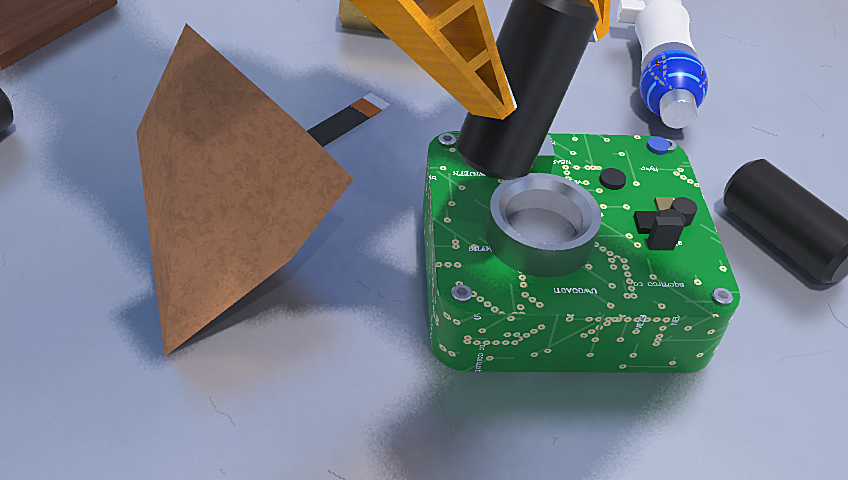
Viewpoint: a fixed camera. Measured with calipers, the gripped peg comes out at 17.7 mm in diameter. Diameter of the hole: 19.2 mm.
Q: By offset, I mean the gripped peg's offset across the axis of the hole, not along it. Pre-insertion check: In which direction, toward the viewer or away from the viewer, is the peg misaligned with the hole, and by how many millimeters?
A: Toward the viewer, 10.0 mm

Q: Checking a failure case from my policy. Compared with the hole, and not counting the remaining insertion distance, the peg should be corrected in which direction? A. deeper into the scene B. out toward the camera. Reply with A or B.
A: A

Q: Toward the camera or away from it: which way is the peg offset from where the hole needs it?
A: Toward

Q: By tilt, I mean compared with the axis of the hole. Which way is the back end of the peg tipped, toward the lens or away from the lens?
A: Away from the lens

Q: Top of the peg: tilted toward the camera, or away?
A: Away

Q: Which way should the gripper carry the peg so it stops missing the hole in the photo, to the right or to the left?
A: It should carry it to the right.

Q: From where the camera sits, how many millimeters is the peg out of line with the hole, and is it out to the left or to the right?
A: 14.7 mm, to the left

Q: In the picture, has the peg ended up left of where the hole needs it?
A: Yes

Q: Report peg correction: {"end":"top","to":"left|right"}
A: {"end":"top","to":"left"}

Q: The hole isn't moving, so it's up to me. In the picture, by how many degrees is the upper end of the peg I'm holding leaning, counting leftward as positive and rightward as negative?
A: -12°

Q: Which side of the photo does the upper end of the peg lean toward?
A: The right.
